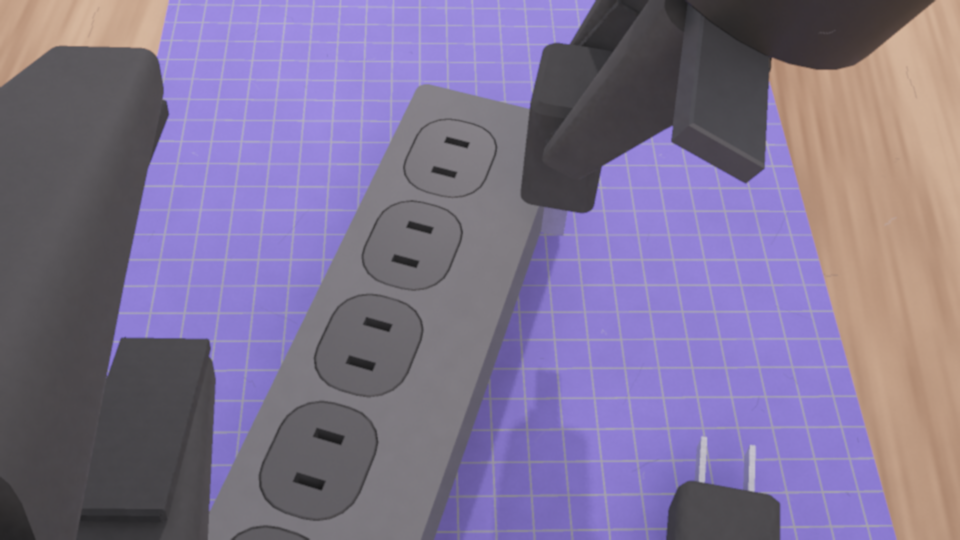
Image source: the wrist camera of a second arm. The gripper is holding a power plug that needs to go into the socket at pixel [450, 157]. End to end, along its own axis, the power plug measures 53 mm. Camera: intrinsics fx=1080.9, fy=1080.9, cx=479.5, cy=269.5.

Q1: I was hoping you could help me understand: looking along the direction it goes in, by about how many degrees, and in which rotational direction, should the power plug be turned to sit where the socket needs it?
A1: 6° clockwise
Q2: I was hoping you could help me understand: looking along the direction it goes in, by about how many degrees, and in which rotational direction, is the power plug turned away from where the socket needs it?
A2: 6° counterclockwise
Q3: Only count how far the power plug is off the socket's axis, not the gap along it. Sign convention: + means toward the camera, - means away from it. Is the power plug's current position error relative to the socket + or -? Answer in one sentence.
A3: The error is +.
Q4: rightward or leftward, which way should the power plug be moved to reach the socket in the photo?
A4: leftward
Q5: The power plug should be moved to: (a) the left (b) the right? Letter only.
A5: a
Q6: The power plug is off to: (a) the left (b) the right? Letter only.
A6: b
